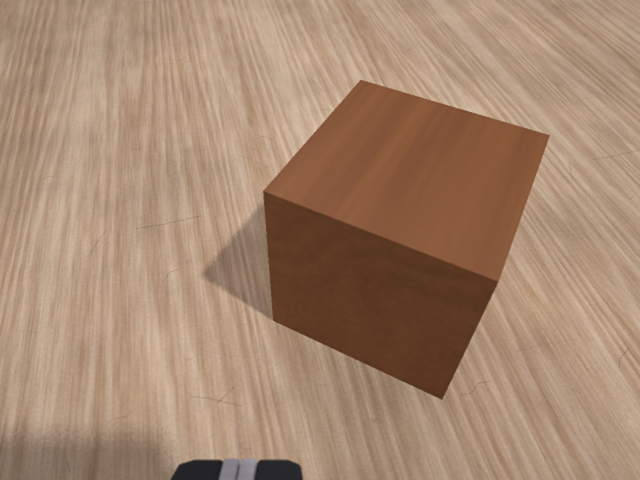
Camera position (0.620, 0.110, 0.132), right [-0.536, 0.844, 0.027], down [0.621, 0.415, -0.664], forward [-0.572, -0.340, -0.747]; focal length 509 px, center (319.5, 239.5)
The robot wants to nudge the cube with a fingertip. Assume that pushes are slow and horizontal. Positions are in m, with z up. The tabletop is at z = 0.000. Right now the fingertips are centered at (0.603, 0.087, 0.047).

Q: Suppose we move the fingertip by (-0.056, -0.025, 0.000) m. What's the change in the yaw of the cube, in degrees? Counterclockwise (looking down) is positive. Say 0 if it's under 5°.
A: -12

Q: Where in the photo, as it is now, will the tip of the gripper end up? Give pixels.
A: (306, 204)

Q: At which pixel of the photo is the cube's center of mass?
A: (400, 235)

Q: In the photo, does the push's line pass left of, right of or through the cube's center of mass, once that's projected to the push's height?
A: Left of it
